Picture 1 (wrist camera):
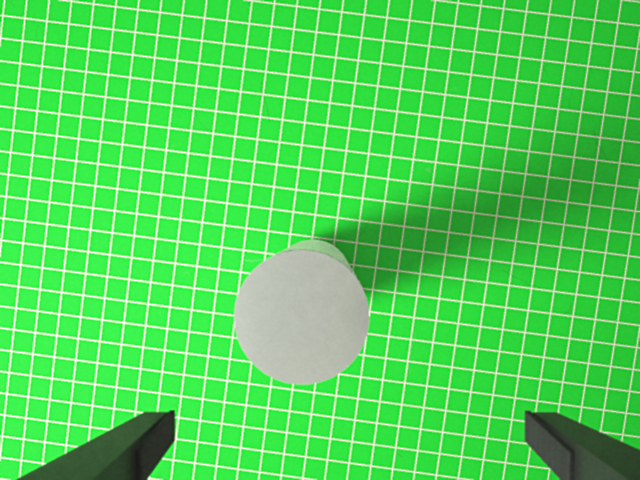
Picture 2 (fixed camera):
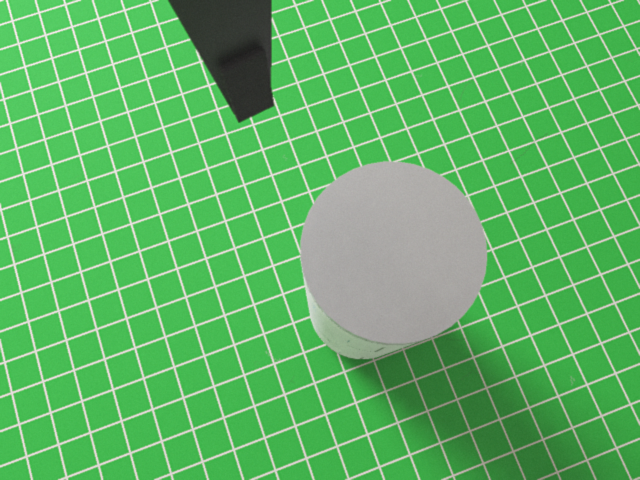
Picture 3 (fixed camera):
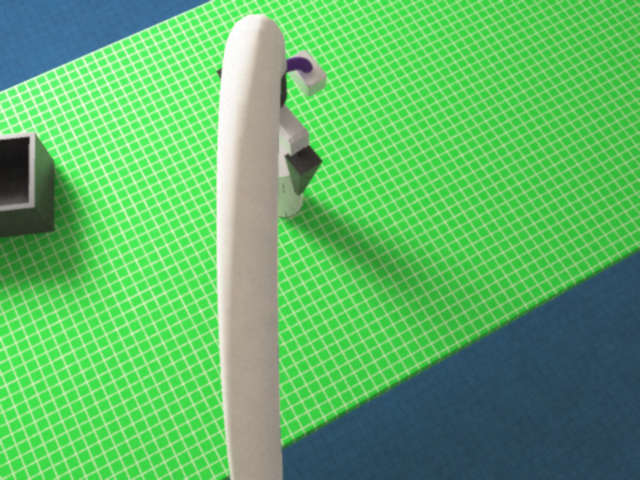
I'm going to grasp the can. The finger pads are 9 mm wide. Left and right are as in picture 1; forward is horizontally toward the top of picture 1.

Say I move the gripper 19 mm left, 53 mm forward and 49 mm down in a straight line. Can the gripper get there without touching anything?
Yes
